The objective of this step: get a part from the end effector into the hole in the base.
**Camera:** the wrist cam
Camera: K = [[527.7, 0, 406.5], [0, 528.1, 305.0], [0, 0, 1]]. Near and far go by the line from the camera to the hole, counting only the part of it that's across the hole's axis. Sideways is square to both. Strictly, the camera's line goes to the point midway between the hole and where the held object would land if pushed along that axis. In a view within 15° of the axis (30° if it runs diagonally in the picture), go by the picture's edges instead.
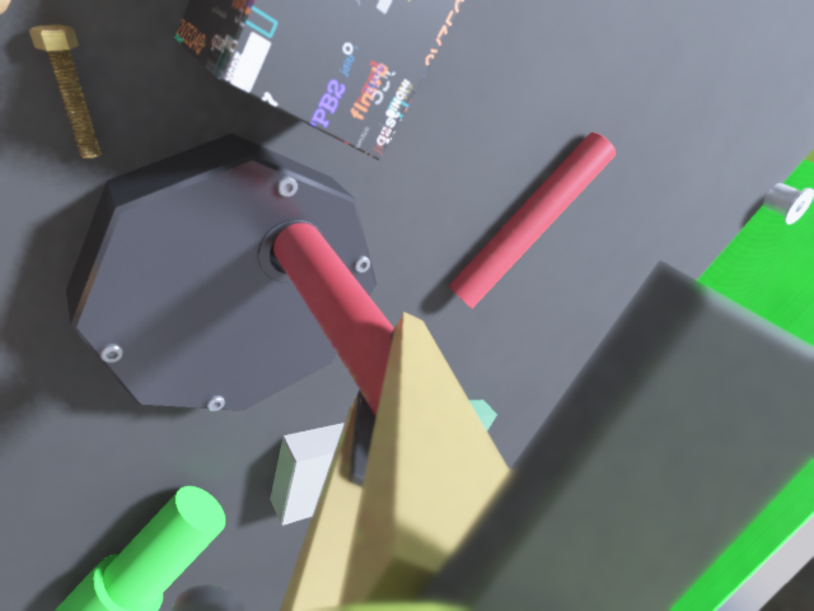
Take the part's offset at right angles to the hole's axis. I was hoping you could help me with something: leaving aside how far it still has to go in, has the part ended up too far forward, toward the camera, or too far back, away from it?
forward

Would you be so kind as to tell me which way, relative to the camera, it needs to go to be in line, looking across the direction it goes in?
Away from the camera

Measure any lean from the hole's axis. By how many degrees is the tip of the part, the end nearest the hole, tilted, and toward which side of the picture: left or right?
2° to the right

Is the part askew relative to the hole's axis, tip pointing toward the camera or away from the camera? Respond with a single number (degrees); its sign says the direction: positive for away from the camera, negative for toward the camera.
-1

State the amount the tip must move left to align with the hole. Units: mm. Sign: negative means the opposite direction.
2.6
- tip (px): (297, 244)
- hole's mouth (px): (293, 252)
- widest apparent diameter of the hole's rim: 50 px
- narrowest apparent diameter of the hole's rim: 41 px
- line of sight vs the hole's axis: 35 degrees
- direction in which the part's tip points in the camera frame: [-0.48, -0.57, 0.66]
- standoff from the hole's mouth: 1.6 mm
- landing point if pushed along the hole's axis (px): (296, 242)
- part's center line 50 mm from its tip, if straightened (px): (371, 336)
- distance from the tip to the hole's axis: 3.6 mm
